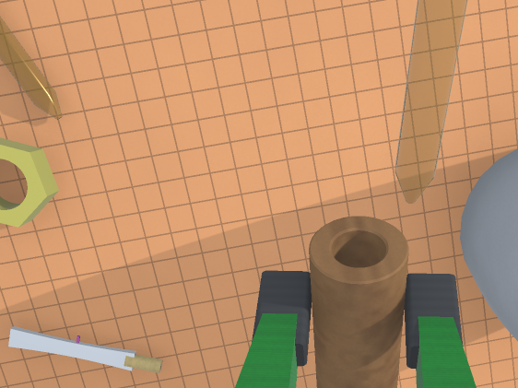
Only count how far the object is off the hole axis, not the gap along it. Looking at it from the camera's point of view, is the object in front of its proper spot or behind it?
behind

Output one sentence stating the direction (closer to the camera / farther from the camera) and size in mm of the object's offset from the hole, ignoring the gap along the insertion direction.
The object is 8.3 mm farther from the camera.

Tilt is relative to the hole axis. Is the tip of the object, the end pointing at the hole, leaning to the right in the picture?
No

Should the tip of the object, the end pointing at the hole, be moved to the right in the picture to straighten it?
Yes

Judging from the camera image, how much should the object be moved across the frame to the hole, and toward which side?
10.2 mm toward the left

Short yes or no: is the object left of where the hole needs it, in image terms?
No

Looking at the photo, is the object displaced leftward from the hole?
No
